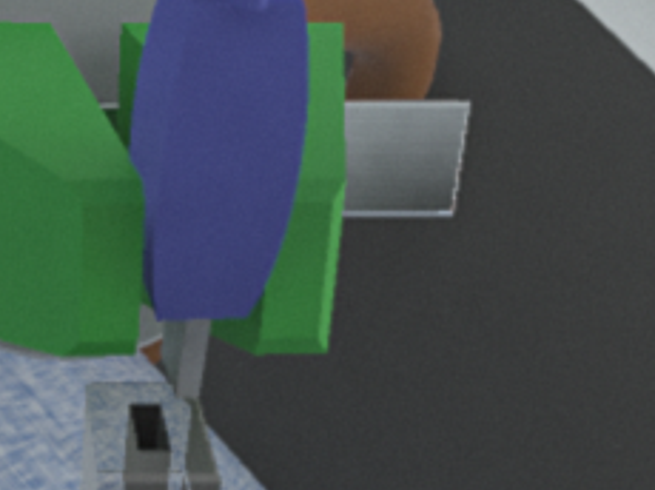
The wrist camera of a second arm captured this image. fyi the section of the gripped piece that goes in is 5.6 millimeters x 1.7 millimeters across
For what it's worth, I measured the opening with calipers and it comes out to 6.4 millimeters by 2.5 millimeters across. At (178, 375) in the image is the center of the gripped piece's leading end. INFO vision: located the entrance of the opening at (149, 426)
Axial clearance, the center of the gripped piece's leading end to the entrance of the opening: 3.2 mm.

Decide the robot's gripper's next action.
Tilt the gripped piece's tail end 5° farther from the camera, pivoting on its leading end. Roll it 5° clockwise, as seen from its tail end. Shift the gripped piece 1.8 mm left and 2.6 mm closer to the camera. Then push it straight in.
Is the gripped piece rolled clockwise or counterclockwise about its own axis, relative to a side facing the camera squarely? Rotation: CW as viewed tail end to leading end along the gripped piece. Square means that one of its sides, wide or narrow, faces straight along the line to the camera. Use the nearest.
Counterclockwise
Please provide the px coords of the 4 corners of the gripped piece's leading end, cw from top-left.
(160, 354), (182, 353), (198, 398), (175, 399)
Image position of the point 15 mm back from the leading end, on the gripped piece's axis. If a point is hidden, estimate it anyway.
(203, 199)
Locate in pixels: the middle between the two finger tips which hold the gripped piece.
(204, 272)
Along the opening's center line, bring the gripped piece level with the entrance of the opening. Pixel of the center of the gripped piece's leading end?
(174, 410)
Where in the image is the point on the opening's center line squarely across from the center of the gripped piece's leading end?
(153, 391)
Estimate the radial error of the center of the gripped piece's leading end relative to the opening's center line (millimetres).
3.1
